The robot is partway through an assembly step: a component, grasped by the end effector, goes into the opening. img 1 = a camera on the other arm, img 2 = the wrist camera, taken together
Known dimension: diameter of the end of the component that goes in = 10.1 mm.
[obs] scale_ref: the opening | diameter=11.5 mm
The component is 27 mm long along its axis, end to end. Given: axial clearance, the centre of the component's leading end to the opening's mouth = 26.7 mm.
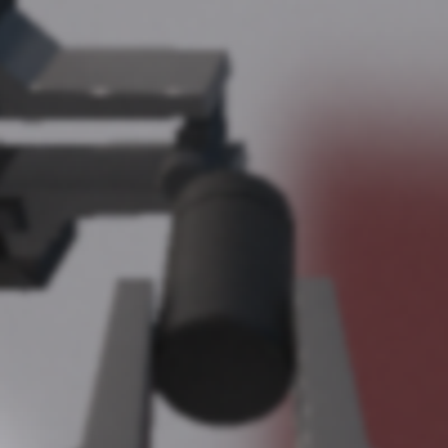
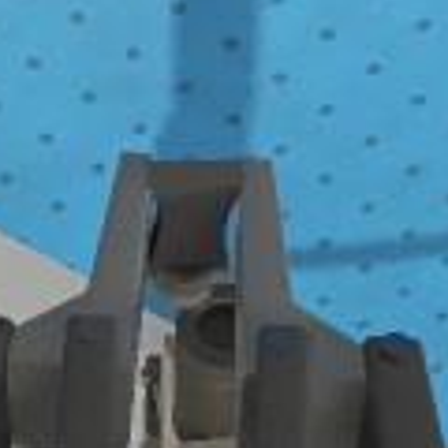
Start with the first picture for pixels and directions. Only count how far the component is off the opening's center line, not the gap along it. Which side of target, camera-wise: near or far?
Far.

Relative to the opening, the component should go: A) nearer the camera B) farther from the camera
A

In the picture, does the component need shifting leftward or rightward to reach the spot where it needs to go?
It needs shifting rightward.

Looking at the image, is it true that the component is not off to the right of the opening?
Yes

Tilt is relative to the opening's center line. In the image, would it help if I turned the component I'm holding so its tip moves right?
Yes

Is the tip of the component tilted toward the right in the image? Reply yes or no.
no

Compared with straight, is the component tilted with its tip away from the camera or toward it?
It's tilted with its tip away from the camera.

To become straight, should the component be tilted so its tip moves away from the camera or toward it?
It should be tilted so its tip moves toward the camera.
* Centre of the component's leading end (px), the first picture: (186, 185)
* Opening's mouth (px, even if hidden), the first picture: (233, 222)
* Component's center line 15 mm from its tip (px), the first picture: (200, 138)
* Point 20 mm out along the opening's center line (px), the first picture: (237, 157)
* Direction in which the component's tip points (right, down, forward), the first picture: [-0.15, 0.53, -0.83]
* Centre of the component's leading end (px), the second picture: (182, 287)
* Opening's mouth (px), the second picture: (224, 323)
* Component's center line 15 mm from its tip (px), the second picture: (190, 225)
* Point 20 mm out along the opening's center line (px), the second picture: (230, 261)
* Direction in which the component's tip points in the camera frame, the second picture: [-0.09, 0.83, 0.55]
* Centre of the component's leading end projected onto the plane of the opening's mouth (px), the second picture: (178, 371)
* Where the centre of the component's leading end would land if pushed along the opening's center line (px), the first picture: (174, 274)

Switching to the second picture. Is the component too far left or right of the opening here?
left

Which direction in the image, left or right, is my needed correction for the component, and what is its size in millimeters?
Right, 8 mm
